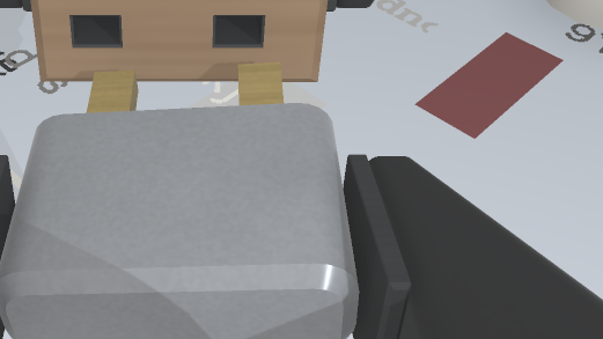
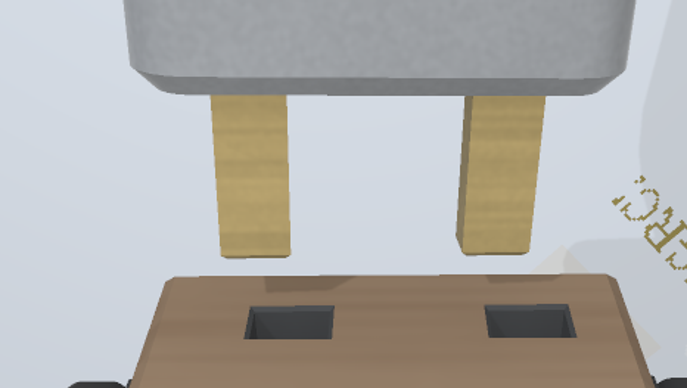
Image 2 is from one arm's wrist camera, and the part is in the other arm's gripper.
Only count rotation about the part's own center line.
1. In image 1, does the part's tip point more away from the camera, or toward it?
Away

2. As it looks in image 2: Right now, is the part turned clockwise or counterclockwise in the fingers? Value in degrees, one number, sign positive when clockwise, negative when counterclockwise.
-5

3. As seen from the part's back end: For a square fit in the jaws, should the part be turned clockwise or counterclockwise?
Clockwise

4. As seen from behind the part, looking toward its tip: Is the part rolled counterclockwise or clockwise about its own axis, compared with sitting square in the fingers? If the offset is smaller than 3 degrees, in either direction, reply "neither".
Counterclockwise

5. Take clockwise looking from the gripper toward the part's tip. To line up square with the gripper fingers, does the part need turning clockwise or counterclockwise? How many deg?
5 degrees clockwise
